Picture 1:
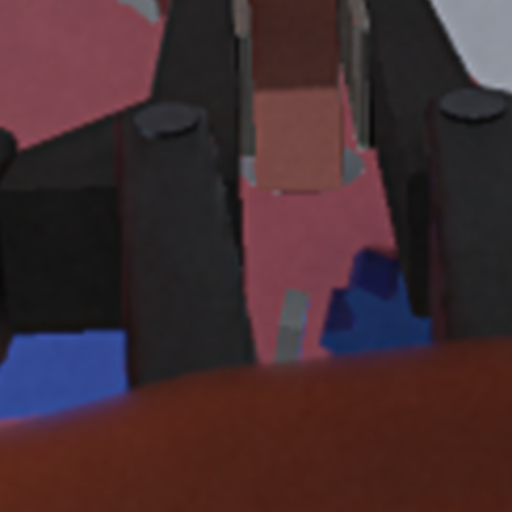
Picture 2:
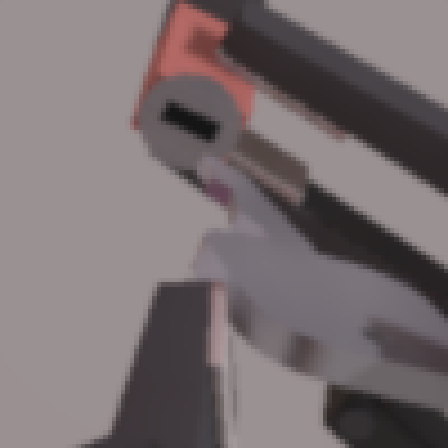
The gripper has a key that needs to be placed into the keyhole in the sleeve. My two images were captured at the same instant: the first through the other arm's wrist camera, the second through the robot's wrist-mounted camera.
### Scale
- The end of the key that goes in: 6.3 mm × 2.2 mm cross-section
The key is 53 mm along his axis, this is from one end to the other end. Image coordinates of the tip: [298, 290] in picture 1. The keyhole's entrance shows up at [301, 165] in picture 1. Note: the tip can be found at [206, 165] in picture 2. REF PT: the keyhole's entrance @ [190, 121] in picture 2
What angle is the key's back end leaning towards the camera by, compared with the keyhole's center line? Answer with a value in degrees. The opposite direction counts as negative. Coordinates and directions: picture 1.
19
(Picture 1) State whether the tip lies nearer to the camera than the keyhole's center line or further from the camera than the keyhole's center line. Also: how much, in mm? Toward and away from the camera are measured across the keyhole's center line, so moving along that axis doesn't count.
Nearer, 2.8 mm
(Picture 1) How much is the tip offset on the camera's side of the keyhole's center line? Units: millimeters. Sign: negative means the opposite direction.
2.8
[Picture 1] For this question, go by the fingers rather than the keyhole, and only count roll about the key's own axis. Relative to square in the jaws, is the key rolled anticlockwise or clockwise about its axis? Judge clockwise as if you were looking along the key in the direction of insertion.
Clockwise
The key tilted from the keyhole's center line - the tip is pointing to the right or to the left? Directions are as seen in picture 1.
Right
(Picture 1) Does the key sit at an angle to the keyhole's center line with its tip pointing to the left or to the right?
Right
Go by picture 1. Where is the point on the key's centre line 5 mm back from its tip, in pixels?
[290, 341]
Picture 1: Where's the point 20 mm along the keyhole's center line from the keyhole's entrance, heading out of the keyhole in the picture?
[308, 349]
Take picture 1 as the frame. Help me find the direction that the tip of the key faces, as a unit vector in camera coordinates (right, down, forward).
[0.16, -0.98, 0.08]
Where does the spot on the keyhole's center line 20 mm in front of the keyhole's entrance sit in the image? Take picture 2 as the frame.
[176, 186]
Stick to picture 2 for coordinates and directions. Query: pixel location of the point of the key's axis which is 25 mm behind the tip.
[283, 252]
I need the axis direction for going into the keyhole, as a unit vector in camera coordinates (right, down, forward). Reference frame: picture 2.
[0.06, -0.38, 0.92]
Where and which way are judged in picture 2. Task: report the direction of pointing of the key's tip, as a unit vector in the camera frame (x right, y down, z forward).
[-0.32, -0.36, 0.88]
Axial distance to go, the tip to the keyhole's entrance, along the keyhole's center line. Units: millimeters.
11.9 mm
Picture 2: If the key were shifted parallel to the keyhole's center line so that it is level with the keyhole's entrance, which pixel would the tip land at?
[213, 128]
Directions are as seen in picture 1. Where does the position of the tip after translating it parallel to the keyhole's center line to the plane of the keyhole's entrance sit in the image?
[294, 177]
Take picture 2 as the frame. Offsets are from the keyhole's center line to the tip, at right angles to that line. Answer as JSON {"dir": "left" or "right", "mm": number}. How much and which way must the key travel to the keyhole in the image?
{"dir": "left", "mm": 2.9}
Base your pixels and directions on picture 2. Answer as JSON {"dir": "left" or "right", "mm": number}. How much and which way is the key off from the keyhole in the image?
{"dir": "right", "mm": 2.9}
